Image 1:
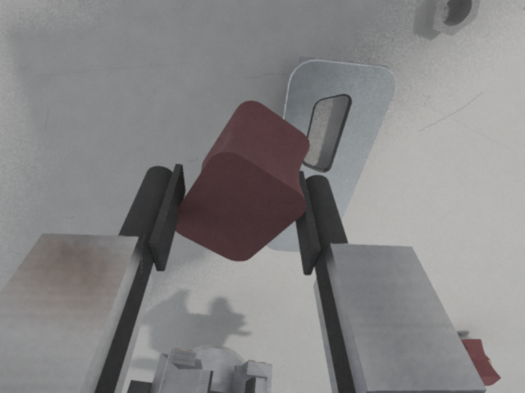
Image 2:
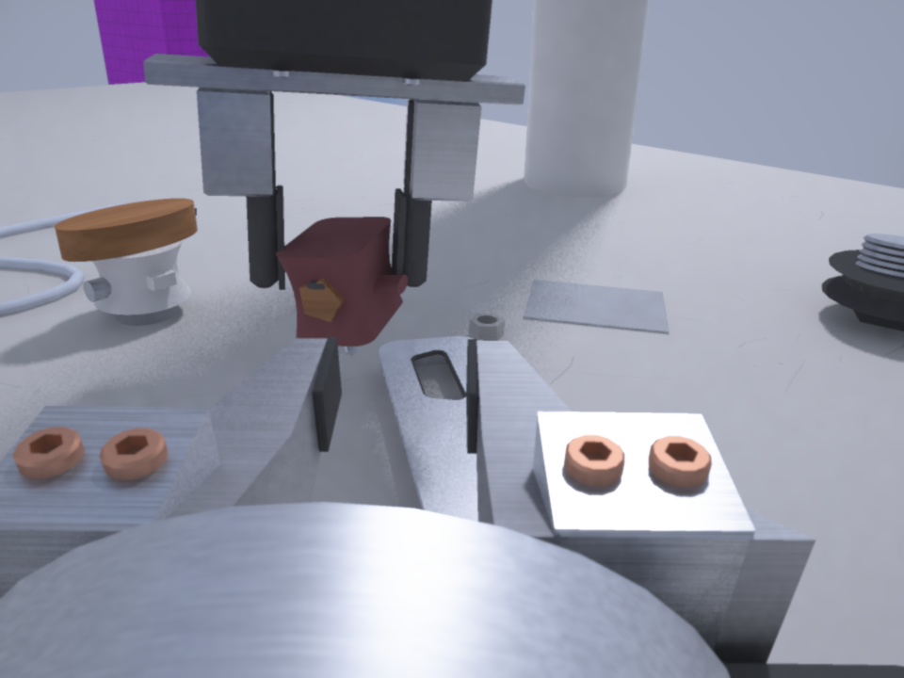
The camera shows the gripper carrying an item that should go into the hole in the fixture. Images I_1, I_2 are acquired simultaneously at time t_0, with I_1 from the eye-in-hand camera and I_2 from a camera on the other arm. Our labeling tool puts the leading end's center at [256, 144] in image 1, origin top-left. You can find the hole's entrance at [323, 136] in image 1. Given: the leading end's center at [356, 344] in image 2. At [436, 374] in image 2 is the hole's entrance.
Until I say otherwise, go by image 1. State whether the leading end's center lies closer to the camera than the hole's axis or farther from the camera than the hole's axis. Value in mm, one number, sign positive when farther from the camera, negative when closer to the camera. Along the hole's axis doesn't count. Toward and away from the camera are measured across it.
-8.1

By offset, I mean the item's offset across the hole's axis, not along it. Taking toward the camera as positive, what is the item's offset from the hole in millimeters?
8.1 mm

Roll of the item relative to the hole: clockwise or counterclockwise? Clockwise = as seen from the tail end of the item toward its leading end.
clockwise

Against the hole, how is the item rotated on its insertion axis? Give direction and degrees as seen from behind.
Clockwise 28°

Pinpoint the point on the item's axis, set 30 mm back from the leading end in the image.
[239, 197]

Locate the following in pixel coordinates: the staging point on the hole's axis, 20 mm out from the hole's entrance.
[331, 165]

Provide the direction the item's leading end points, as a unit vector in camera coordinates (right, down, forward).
[0.16, -0.65, 0.74]

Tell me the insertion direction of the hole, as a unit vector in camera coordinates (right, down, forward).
[0.03, -0.67, 0.74]

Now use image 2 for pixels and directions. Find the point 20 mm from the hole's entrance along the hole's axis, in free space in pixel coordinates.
[437, 321]

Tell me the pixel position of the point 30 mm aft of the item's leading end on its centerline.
[340, 260]

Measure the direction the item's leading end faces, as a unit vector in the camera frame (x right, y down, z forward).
[0.10, 0.88, 0.46]

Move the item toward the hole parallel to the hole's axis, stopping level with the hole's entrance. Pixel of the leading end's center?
[357, 378]

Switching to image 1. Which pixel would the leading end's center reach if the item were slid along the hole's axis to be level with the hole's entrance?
[258, 126]

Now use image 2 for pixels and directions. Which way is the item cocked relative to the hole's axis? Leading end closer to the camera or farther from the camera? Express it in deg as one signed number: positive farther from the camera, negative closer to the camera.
+1

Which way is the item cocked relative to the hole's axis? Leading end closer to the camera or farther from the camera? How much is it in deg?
farther, 1°
